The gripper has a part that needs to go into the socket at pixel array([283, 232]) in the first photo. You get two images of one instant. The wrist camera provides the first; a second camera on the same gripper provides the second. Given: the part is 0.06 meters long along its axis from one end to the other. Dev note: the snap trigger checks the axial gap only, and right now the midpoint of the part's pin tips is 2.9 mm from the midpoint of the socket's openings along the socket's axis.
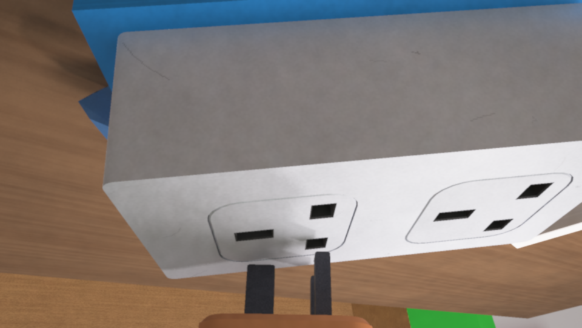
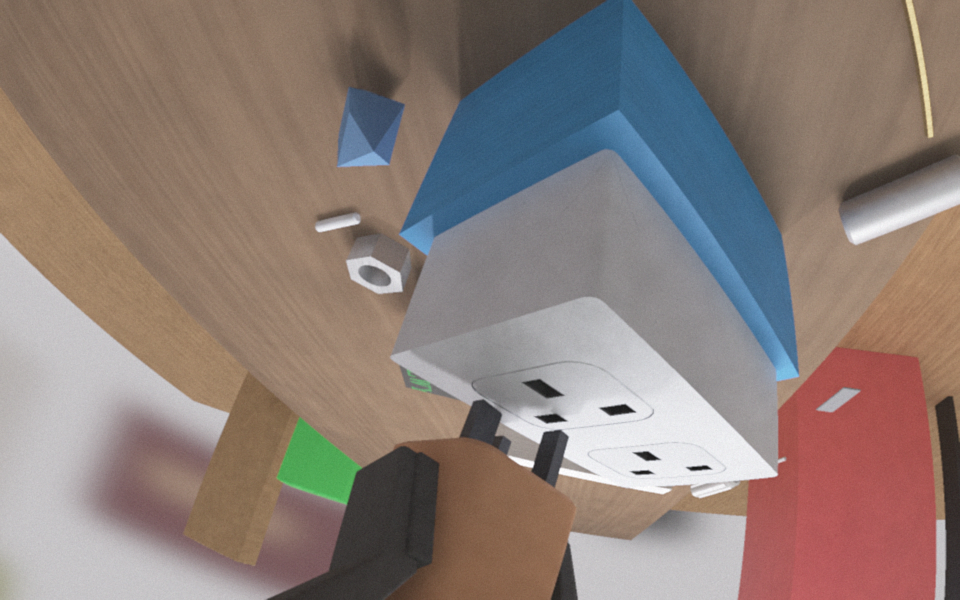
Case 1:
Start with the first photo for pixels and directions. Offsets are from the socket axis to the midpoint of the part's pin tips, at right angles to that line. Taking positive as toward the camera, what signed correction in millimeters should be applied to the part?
+20 mm
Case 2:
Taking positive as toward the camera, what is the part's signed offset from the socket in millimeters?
-20 mm
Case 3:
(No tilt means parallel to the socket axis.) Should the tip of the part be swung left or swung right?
It should be swung left.
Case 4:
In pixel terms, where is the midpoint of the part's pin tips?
[286, 266]
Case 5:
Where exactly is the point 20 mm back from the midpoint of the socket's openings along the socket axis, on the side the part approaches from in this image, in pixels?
[291, 310]
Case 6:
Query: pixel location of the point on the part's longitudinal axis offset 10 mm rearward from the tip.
[286, 301]
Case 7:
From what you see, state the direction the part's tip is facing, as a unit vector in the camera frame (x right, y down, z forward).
[0.01, -0.86, 0.50]
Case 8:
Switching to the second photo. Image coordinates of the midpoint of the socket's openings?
[561, 401]
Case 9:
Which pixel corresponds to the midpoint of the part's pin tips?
[506, 419]
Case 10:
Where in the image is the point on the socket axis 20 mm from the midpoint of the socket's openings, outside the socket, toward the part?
[547, 476]
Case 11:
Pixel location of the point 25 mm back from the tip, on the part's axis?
[477, 501]
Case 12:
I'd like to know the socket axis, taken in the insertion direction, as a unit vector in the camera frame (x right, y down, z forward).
[0.23, -0.82, 0.52]
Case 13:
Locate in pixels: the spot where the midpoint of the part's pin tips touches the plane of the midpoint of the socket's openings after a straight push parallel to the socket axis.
[508, 410]
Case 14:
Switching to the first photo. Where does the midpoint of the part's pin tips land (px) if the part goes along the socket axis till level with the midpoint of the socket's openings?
[285, 257]
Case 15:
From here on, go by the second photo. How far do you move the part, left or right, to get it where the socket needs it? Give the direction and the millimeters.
13 mm right
